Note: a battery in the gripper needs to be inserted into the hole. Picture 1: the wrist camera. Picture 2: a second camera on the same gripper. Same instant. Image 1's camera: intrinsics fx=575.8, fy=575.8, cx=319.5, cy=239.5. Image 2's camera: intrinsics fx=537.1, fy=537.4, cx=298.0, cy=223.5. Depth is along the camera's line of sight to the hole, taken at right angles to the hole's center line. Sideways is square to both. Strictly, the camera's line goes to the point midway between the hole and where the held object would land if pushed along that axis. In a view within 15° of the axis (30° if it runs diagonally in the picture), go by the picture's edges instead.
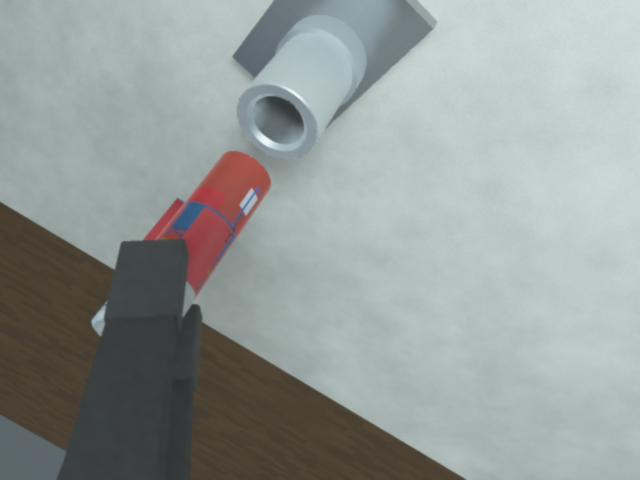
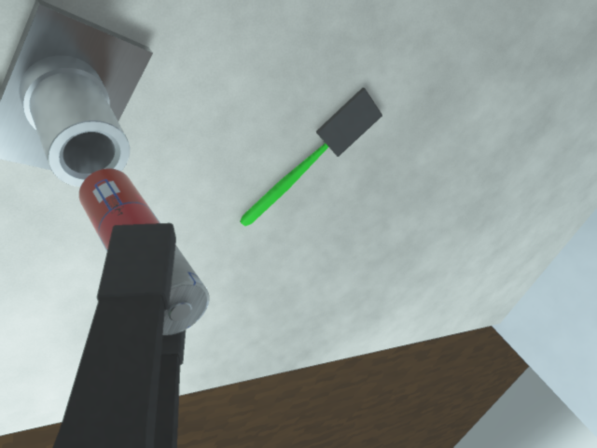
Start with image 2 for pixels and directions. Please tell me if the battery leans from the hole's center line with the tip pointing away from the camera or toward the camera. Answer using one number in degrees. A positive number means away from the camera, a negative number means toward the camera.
6
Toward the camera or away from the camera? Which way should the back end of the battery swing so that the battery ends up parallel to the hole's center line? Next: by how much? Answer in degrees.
Away, 6°
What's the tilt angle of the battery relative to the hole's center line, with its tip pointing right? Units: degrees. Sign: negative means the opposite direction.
-4
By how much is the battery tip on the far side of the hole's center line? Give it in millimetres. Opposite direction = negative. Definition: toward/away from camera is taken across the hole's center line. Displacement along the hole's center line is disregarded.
-2
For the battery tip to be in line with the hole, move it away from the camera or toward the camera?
Away
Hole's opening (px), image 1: [276, 123]
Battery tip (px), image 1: [245, 172]
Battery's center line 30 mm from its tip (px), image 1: [195, 241]
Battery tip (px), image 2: [105, 191]
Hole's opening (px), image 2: [90, 155]
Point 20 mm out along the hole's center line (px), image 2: [104, 186]
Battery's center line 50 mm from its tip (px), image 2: [158, 276]
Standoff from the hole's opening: 25 mm
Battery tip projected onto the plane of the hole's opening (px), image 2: [87, 151]
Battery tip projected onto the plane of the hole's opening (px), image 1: [277, 129]
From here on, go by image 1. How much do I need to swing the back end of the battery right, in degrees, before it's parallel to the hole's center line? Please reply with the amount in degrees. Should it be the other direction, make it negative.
0
